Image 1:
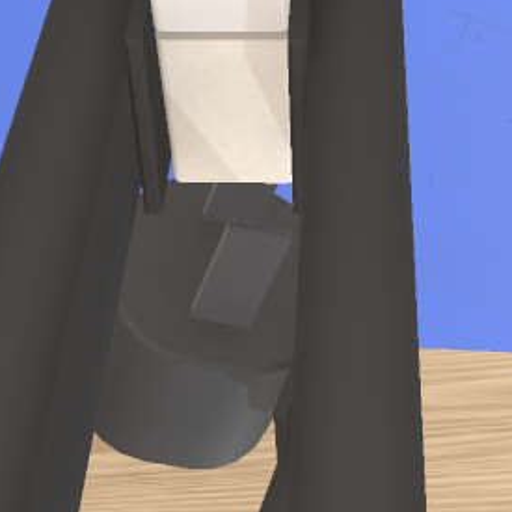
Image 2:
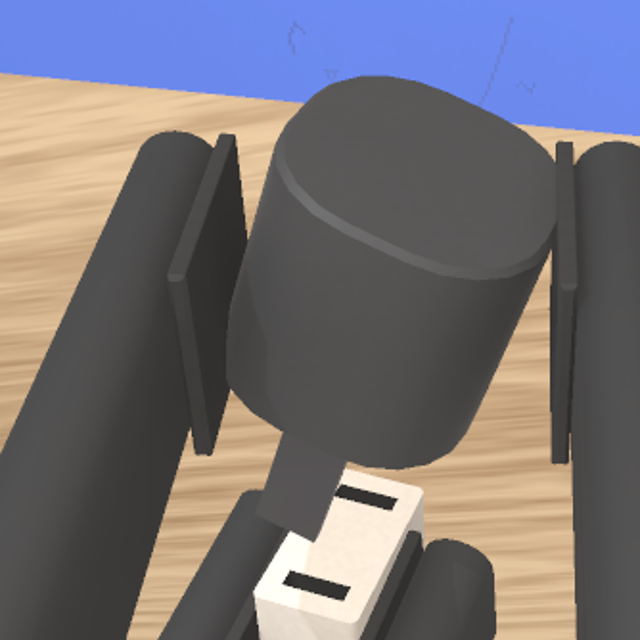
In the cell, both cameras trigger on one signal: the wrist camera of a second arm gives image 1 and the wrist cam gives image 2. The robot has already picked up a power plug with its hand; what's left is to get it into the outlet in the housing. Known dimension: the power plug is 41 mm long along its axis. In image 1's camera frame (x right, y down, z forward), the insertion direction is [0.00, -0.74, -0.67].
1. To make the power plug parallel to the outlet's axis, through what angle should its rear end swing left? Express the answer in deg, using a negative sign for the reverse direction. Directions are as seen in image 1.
-17
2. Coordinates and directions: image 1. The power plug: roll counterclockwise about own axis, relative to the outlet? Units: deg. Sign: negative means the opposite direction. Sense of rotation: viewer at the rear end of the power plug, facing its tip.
1
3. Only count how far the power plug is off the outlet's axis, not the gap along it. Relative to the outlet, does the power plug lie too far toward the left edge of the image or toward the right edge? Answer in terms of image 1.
It lies too far toward the right edge.
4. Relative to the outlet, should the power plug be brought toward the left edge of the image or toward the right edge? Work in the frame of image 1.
It should be brought toward the left edge.
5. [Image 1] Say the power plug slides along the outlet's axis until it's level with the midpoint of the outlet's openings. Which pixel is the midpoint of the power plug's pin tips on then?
(261, 115)
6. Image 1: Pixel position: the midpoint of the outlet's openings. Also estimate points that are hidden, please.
(242, 105)
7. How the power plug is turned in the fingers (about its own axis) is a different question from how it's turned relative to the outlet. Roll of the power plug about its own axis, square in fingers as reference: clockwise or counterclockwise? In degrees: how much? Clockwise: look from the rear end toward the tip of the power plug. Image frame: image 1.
Clockwise, 17°
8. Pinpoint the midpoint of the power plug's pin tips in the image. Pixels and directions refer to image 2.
(313, 481)
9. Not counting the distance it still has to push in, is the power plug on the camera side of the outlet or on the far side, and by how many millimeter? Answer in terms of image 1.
On the camera side, 1.5 mm.
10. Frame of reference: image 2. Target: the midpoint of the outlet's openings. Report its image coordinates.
(341, 540)
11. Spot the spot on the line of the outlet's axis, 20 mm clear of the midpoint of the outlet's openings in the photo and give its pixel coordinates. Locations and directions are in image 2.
(330, 396)
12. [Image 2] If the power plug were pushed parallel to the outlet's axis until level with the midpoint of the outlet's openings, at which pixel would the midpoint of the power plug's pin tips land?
(319, 543)
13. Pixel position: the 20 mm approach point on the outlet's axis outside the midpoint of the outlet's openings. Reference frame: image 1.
(252, 233)
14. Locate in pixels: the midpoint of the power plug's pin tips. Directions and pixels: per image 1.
(265, 176)
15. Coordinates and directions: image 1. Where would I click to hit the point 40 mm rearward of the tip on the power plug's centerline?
(180, 368)
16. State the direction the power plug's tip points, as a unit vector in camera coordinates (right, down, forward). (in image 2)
[-0.32, 0.75, 0.58]
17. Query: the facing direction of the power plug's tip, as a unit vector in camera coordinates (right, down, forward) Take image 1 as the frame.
[0.30, -0.68, -0.67]
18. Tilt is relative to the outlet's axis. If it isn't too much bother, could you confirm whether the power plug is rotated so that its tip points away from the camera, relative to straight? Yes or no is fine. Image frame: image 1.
No
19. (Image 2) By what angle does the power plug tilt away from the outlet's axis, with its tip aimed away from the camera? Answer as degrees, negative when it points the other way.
6
